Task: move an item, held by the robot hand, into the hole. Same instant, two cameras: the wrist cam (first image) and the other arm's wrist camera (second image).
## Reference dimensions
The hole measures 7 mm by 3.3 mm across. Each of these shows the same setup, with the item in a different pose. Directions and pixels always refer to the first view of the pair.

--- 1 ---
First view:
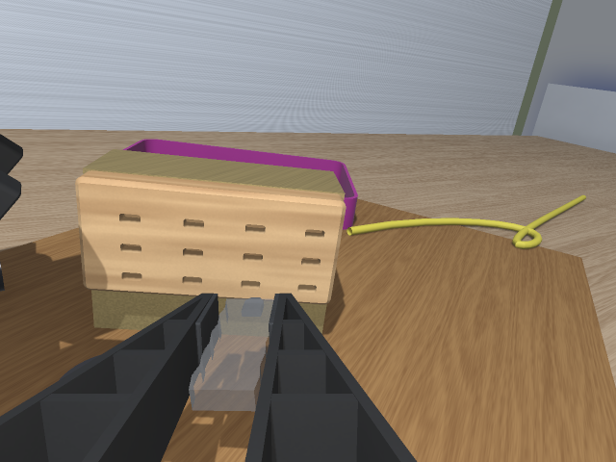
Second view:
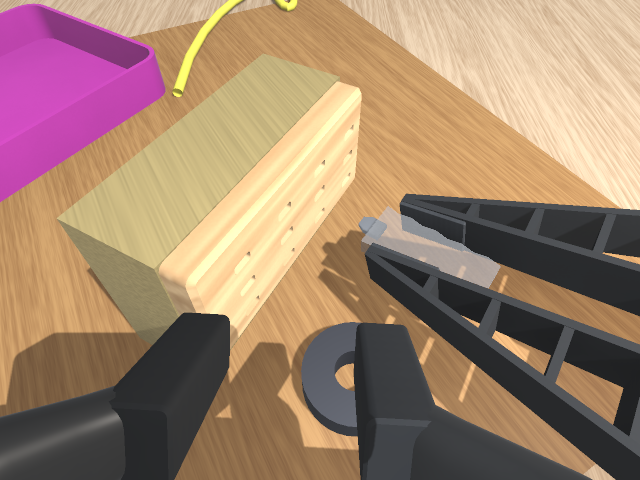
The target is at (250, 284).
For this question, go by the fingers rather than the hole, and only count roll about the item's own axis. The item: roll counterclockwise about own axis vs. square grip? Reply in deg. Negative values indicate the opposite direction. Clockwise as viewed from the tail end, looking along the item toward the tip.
2.2

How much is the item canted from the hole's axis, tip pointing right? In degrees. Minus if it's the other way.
8.0

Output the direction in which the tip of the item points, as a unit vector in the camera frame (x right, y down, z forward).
[0.06, -0.37, 0.93]

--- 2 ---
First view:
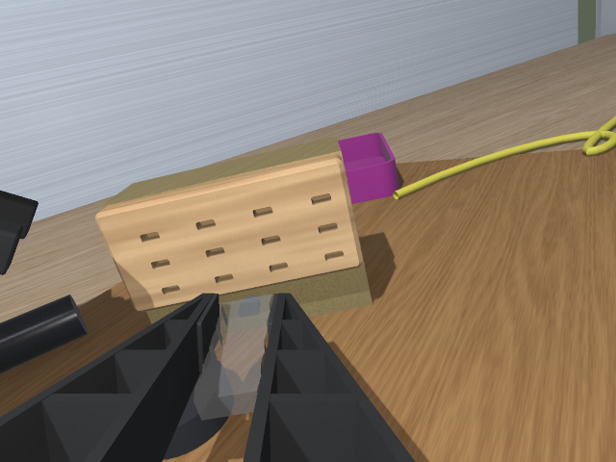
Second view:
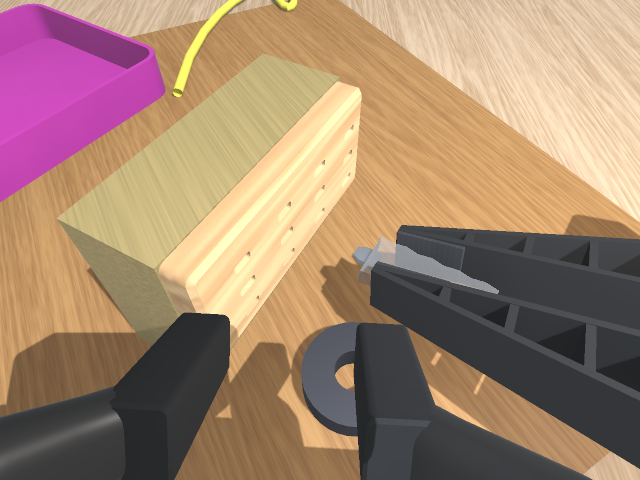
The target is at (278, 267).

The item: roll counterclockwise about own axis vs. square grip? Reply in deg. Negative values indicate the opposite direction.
12.0

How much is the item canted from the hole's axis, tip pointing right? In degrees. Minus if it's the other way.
-0.5

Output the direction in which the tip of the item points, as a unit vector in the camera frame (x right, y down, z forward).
[0.00, -0.41, 0.91]

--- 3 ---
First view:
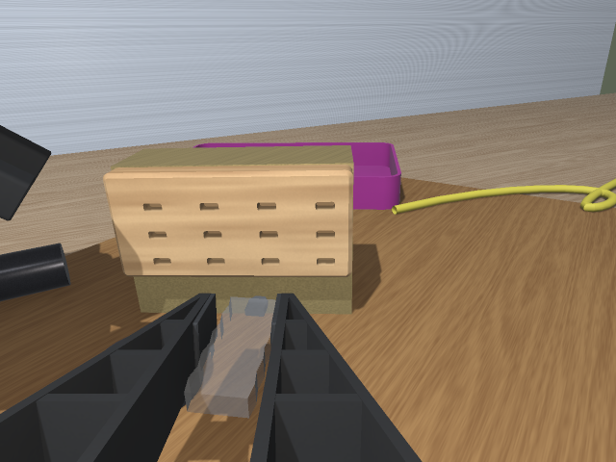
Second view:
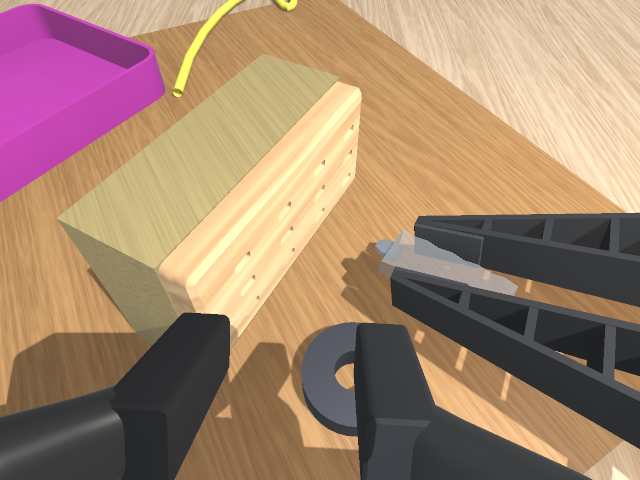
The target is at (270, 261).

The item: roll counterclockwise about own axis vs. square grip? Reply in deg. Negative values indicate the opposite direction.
0.2

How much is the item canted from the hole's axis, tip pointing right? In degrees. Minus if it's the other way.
3.4

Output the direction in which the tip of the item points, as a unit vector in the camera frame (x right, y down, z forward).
[0.13, -0.41, 0.90]

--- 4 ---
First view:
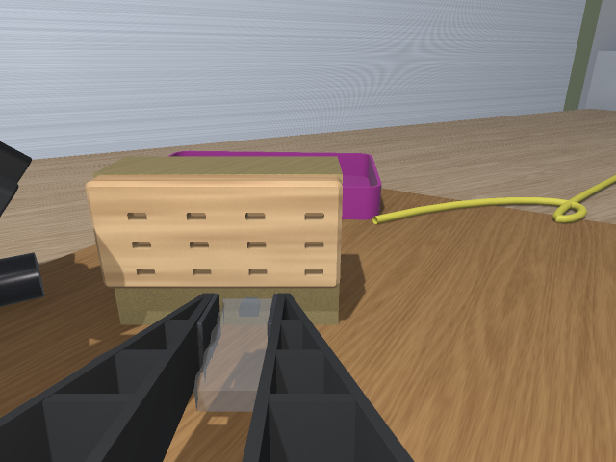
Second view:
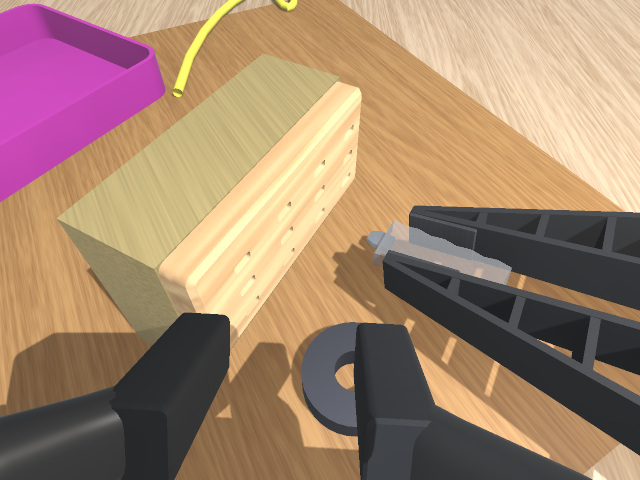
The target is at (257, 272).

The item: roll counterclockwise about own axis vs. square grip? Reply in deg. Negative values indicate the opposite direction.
0.0

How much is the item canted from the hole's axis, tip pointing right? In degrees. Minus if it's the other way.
0.0

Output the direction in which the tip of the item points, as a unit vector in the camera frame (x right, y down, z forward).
[0.00, -0.37, 0.93]
